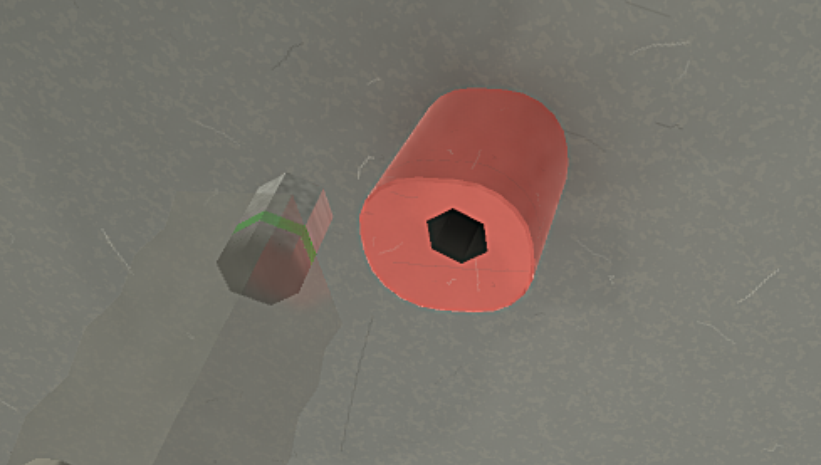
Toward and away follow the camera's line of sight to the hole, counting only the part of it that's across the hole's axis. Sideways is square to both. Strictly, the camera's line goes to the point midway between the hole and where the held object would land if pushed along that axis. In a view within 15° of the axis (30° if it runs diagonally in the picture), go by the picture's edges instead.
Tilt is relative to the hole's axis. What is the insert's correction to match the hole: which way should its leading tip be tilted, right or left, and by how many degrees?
Right, 7 degrees
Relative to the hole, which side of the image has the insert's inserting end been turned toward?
Left
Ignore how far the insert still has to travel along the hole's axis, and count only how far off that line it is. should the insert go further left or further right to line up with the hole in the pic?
further right
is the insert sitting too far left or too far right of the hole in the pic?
too far left
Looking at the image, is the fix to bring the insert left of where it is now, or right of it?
The fix is to bring it right.
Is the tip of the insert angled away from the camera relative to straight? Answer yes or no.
no
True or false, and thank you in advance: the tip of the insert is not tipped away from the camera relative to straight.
True
